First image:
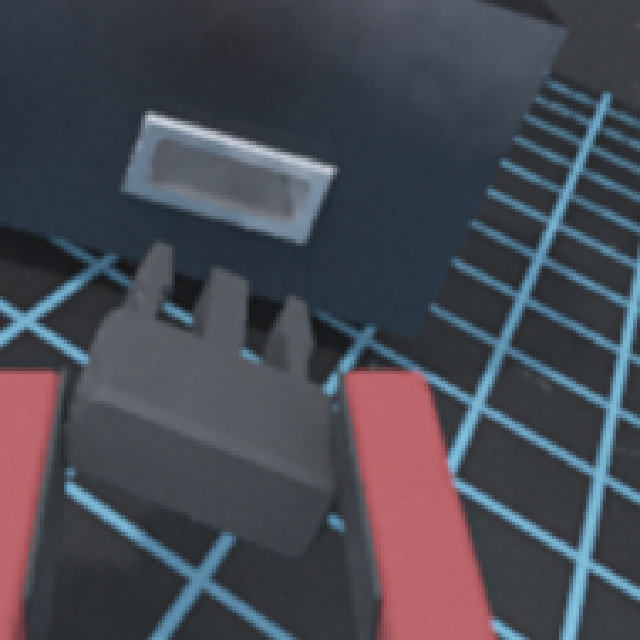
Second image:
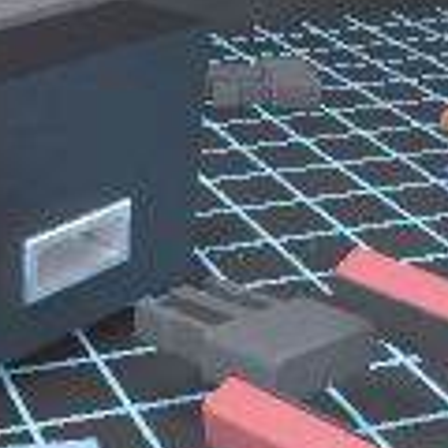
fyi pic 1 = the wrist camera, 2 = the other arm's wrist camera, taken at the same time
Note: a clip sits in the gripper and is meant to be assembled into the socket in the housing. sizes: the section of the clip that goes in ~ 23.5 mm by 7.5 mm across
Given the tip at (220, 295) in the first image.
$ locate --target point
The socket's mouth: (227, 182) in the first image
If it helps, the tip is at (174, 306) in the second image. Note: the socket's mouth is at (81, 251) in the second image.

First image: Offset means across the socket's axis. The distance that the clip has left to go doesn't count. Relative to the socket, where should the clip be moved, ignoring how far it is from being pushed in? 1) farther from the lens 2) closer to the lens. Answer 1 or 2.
2
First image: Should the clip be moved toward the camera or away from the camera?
toward the camera
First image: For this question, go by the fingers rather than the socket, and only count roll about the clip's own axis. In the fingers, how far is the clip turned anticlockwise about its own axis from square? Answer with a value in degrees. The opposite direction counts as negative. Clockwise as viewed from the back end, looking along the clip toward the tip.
-22
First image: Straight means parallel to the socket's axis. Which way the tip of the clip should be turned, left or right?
It should be turned to the left.
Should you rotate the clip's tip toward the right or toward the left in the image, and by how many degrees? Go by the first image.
Toward the left, 3°
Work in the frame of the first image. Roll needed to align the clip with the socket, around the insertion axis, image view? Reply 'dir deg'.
ccw 4
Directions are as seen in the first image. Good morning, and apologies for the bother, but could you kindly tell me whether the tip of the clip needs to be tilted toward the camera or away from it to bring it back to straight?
Toward
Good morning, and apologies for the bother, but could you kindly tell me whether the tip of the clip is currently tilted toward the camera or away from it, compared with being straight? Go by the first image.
Away
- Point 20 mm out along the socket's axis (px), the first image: (227, 256)
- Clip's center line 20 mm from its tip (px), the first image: (209, 381)
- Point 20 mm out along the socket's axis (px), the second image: (154, 284)
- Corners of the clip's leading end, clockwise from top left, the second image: (134, 300), (214, 275), (212, 311), (133, 337)
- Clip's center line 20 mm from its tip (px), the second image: (252, 336)
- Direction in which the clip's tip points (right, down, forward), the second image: [-0.61, -0.36, 0.70]
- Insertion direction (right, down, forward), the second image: [-0.69, -0.41, 0.59]
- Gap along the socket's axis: 25.4 mm
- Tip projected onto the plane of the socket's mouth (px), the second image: (80, 264)
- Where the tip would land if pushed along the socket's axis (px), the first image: (221, 196)
